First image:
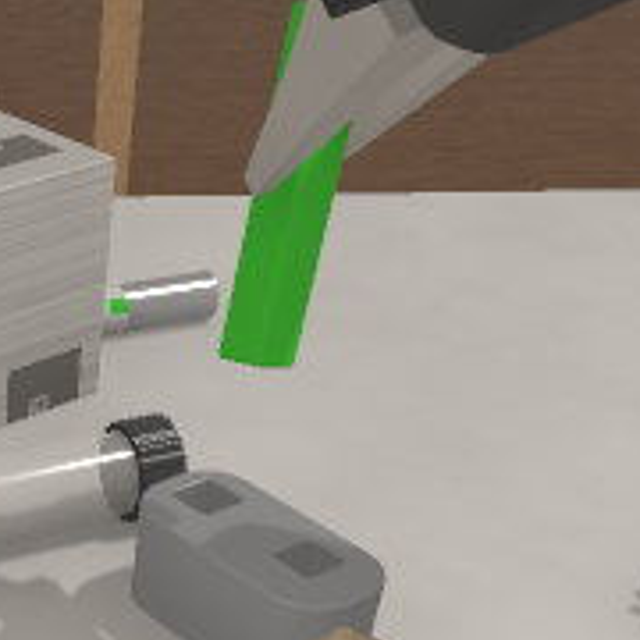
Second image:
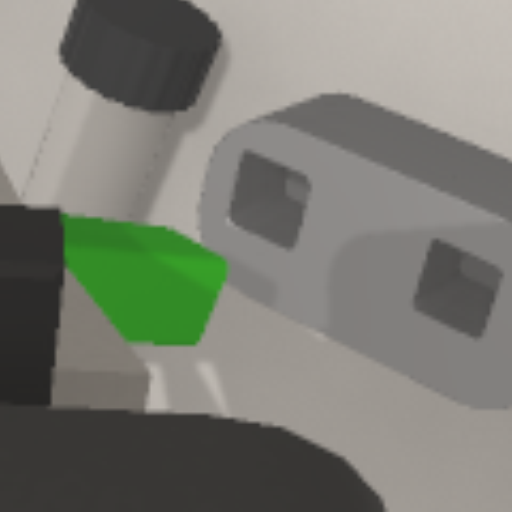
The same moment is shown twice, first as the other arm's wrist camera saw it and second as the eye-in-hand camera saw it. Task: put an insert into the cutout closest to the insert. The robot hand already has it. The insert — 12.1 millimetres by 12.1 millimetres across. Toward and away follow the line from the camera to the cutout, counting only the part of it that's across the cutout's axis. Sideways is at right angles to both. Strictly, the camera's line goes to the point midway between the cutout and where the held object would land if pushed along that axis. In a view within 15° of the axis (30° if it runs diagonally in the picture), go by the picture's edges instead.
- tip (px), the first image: (255, 363)
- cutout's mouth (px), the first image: (207, 495)
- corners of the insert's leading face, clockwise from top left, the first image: (219, 357), (254, 359), (291, 368), (256, 366)
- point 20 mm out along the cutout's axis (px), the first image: (219, 414)
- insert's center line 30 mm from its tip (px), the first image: (290, 206)
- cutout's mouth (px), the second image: (266, 201)
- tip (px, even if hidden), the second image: (183, 286)
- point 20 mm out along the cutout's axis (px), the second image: (195, 234)
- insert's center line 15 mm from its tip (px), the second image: (107, 280)
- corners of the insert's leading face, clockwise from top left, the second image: (169, 231), (229, 265), (198, 342), (140, 305)
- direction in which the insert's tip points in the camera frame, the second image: [0.73, 0.04, 0.68]
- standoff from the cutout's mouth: 35 mm
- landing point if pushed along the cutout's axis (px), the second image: (310, 219)
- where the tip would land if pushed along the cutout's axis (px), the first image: (231, 509)
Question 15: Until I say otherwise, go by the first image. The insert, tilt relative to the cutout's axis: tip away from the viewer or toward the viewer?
toward
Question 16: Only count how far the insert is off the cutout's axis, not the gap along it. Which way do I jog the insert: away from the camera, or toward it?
away
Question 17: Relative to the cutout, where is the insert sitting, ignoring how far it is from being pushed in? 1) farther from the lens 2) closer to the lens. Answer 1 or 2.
2
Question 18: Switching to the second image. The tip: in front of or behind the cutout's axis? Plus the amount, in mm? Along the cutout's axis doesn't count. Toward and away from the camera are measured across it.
in front, 6 mm
